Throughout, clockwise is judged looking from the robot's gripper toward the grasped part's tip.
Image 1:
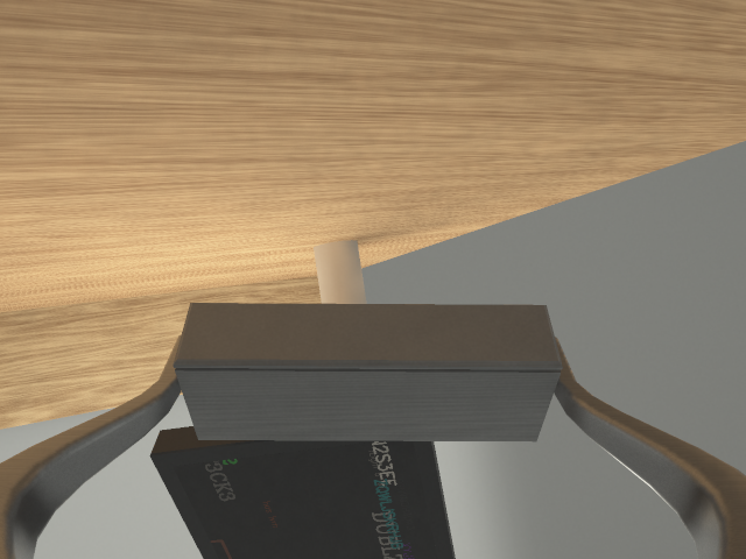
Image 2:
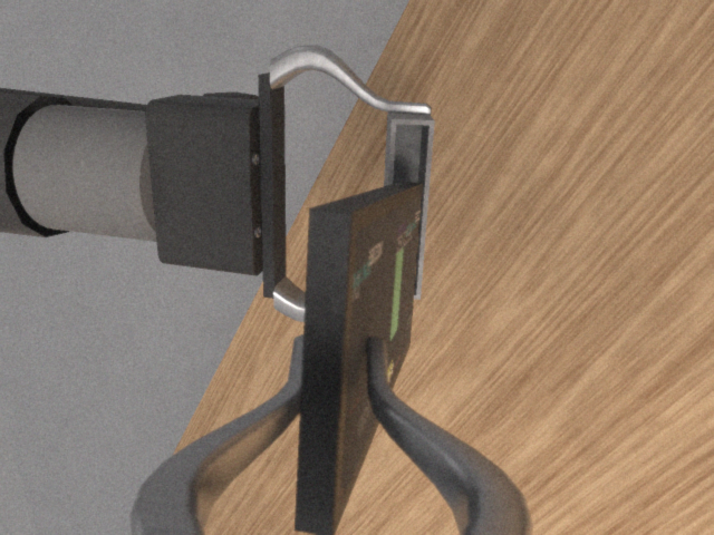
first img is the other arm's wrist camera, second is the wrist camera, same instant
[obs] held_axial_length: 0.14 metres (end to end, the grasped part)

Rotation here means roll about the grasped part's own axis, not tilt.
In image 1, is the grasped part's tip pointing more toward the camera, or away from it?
toward
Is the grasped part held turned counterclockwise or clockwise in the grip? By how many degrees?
clockwise, 1°
